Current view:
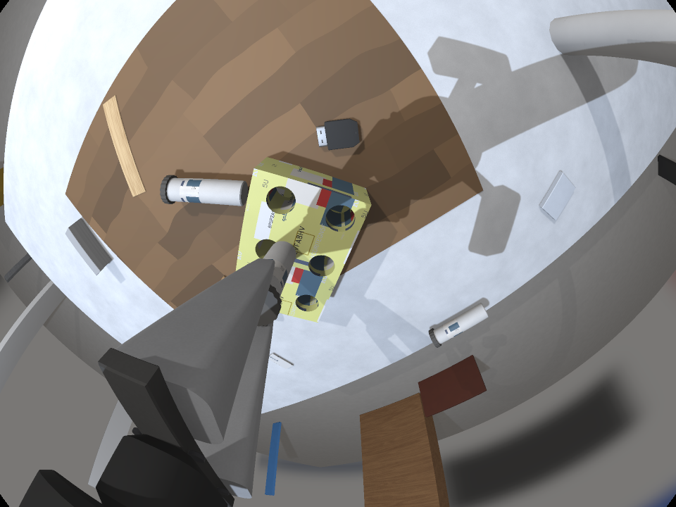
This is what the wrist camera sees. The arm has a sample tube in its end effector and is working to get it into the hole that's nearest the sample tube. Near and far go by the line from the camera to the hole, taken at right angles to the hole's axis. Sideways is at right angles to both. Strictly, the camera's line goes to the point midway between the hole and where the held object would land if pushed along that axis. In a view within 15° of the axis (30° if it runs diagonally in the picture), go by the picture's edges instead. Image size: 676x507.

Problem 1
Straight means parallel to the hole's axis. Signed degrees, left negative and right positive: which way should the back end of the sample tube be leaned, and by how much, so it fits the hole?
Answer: +6°
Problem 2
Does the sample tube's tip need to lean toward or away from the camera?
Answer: It needs to lean toward the camera.
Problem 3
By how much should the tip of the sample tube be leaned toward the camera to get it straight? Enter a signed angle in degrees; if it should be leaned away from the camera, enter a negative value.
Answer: 11°
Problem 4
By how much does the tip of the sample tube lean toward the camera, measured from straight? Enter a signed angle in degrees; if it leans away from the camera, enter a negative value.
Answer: -11°
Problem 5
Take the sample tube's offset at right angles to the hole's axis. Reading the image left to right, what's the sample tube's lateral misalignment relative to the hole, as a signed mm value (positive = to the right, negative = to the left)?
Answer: +13.8 mm
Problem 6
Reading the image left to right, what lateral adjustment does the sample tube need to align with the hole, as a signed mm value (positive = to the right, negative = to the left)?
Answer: -13.8 mm
